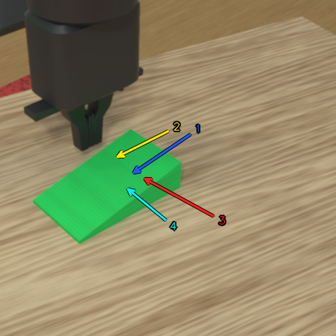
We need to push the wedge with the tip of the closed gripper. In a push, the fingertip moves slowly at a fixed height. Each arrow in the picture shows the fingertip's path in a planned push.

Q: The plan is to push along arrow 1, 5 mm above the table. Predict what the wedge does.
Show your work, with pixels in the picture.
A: The push goes from (190, 134) to (134, 172).
In the picture, it goes mostly left.
The center of mass is at (119, 180).
The push's line passes through the center of mass.
Pushing left, through the center of mass, slides it with almost no turn.
Answer: It slides along with almost no turn.
